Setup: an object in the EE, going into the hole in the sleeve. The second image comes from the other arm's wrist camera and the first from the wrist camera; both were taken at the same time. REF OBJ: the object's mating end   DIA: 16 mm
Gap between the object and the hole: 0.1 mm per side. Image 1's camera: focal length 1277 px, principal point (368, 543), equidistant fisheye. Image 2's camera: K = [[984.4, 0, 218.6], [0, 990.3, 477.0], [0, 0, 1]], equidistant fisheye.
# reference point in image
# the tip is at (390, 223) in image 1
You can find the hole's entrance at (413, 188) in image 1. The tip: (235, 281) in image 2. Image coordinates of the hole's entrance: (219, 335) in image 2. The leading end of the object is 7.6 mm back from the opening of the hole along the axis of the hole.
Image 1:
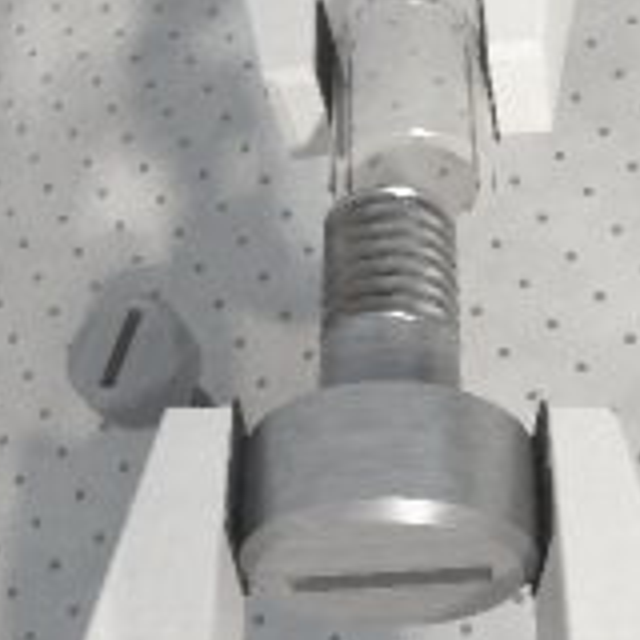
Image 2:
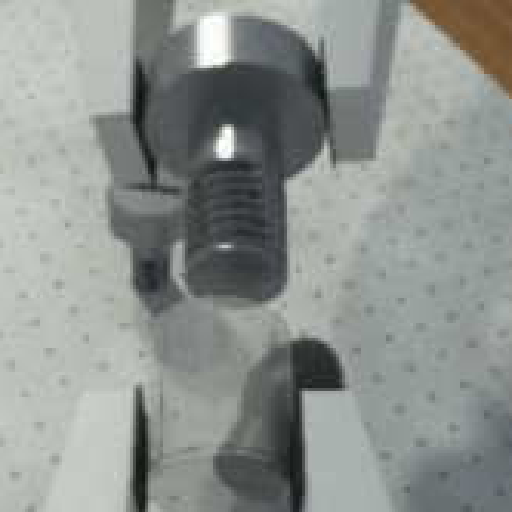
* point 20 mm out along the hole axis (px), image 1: (416, 321)
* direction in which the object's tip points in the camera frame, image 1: [0.01, -0.91, 0.41]
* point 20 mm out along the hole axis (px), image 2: (219, 229)
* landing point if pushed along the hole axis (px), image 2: (236, 324)
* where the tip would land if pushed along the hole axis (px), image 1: (389, 175)
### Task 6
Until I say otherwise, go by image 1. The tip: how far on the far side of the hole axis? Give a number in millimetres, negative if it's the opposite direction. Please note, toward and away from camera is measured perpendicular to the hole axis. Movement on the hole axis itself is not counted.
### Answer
-2.6
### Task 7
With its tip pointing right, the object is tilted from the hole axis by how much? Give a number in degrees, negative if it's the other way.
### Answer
+1
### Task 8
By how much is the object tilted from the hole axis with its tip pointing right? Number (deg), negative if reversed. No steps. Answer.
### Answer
+1
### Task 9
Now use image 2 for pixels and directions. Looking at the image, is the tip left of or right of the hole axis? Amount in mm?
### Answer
right, 2.5 mm
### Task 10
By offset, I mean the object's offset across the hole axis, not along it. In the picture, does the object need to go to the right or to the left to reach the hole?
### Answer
It needs to go to the left.
